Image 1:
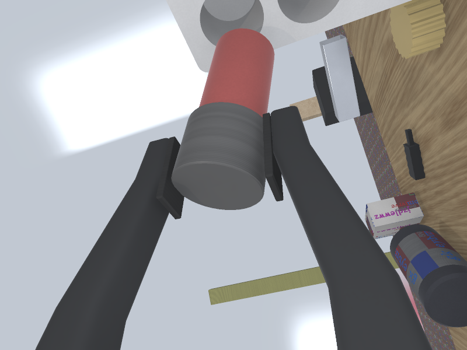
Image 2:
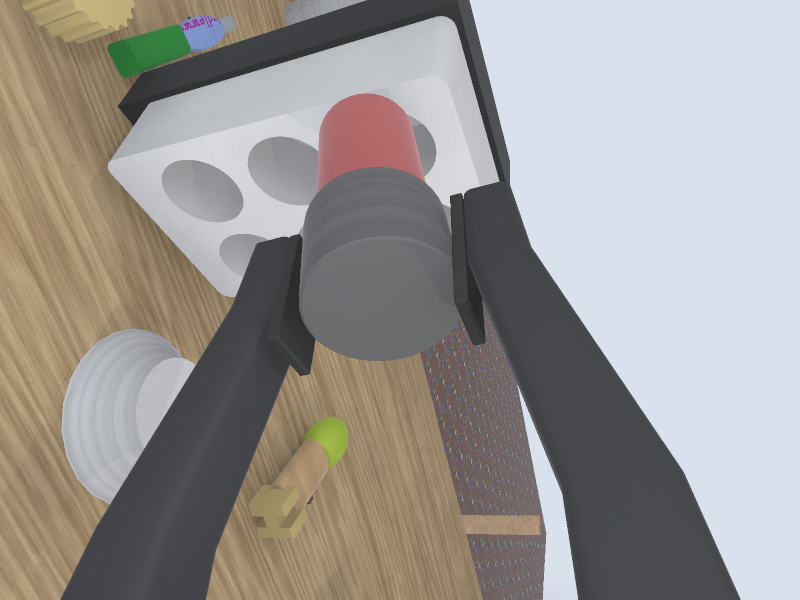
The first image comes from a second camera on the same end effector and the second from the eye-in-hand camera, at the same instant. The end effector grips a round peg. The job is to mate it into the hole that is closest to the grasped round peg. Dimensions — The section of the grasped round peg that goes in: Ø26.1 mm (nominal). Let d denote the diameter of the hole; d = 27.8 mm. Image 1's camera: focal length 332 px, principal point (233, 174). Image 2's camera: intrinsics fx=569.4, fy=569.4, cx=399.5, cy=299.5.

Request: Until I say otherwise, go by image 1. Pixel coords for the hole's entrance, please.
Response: (232, 19)
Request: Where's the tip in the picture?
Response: (245, 52)
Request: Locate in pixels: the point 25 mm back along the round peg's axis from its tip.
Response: (237, 92)
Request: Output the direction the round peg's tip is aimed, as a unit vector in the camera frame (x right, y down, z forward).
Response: [0.15, -0.84, 0.52]
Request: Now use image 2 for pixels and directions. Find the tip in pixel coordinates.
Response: (366, 137)
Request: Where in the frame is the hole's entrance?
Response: (390, 150)
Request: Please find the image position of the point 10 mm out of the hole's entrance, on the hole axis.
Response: (385, 172)
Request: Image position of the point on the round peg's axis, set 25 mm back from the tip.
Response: (370, 182)
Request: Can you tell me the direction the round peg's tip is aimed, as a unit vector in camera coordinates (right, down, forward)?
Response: [-0.09, -0.66, 0.74]
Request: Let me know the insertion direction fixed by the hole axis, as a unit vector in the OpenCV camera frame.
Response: [0.12, -0.78, 0.61]
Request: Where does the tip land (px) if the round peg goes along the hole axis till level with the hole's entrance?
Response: (371, 118)
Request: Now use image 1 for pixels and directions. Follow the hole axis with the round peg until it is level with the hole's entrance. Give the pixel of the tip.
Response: (243, 43)
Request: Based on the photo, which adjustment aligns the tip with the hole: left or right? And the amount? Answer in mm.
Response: 3.7 mm left
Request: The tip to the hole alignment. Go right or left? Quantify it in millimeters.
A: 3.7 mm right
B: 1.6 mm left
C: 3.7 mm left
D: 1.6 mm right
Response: C
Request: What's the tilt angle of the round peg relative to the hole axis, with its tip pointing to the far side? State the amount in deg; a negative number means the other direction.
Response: -9
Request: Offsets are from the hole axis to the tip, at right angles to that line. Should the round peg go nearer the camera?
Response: Yes
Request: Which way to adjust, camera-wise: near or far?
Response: Near.
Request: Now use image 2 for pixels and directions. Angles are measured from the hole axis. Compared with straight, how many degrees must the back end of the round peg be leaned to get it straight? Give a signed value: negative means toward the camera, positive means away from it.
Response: +13°
